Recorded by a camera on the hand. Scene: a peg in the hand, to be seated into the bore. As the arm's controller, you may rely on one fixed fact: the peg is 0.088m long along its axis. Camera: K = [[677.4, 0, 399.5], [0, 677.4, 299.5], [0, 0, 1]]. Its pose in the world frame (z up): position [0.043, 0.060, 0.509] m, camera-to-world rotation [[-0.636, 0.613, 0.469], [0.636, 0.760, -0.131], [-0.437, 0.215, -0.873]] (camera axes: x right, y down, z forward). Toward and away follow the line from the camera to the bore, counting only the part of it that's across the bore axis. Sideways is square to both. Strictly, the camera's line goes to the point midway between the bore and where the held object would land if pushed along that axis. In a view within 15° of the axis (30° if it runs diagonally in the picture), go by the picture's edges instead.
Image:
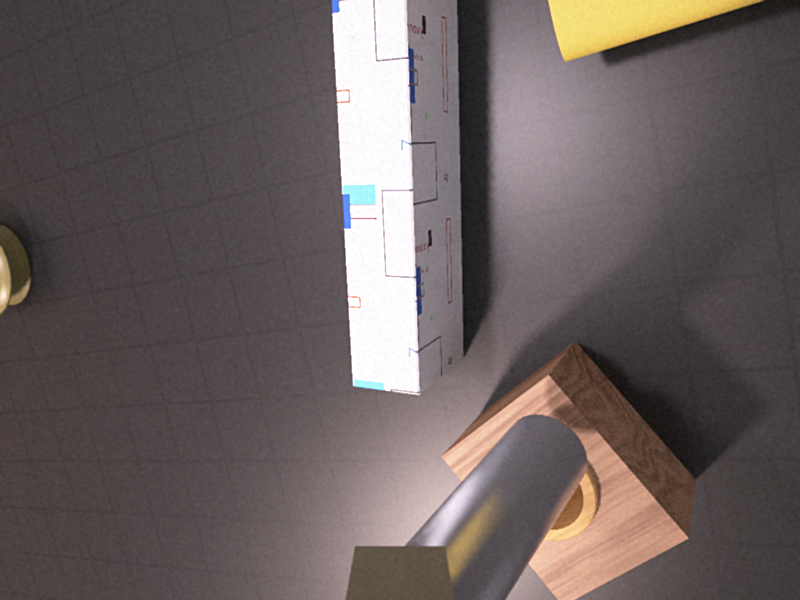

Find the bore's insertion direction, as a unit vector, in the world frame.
[0.00, 0.00, -1.00]
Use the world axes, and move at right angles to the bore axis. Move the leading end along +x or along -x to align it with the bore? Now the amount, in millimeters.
+x, 16.4 mm
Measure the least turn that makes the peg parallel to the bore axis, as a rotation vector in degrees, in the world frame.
[0, -10, 0]
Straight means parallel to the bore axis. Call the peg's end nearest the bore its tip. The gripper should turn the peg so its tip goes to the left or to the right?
So the tip goes to the left.
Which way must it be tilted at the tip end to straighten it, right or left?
left
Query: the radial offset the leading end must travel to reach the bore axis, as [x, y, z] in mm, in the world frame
[16.4, 11.8, 0.0]
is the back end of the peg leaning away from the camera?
yes
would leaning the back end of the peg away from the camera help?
no
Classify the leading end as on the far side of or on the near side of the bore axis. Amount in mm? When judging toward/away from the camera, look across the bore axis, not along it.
Near side, 19.6 mm
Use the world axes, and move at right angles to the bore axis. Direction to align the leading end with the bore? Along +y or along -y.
+y
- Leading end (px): (546, 452)
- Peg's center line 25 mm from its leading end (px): (506, 504)
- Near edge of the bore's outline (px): (560, 463)
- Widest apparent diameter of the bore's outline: 84 px
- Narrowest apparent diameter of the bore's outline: 68 px
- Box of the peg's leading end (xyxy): [507, 414, 587, 489]
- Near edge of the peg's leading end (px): (562, 422)
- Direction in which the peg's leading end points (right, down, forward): [0.54, -0.32, 0.77]
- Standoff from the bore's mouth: 13.7 mm
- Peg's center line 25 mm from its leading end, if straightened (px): (519, 496)
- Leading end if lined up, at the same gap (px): (530, 516)
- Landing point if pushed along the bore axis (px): (558, 432)
